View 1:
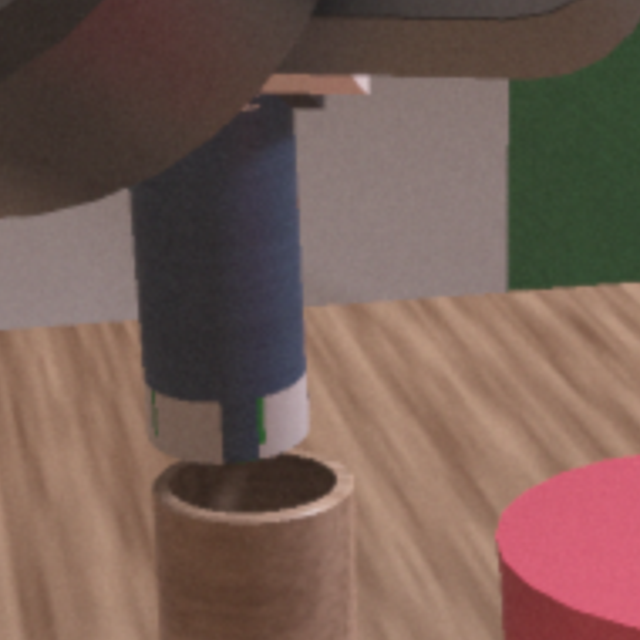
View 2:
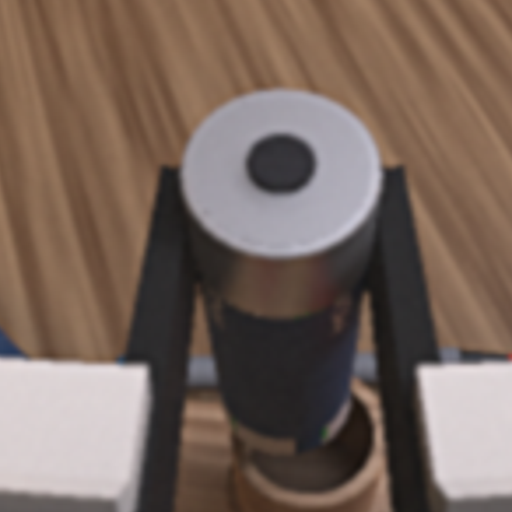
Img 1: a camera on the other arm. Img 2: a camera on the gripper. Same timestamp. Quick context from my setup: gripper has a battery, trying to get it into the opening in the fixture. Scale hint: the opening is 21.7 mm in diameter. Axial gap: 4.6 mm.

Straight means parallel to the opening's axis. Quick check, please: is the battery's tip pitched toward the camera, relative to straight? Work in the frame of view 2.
No
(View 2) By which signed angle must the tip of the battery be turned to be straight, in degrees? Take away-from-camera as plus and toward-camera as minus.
-3°
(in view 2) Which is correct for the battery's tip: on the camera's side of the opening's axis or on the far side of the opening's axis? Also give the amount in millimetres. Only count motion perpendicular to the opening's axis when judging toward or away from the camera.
far side, 5.0 mm
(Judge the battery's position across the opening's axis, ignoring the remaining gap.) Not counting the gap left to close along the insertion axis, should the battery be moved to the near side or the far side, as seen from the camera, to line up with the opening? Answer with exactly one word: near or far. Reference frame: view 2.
near
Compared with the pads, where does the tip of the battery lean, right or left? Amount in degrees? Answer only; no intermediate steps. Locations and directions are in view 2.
0°
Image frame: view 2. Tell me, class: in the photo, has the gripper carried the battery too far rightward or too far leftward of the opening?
It has carried it too far leftward.
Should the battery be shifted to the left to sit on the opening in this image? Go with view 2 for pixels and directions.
No
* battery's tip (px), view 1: (228,432)
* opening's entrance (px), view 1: (253,481)
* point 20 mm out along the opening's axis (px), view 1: (247,333)
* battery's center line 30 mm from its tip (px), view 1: (215,213)
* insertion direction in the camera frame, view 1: [0.00, 0.93, 0.36]
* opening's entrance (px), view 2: (309,434)
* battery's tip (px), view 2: (284,395)
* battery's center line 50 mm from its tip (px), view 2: (282,256)
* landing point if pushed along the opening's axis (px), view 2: (284,406)
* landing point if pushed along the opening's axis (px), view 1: (229,465)
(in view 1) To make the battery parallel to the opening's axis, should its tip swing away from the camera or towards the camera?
towards
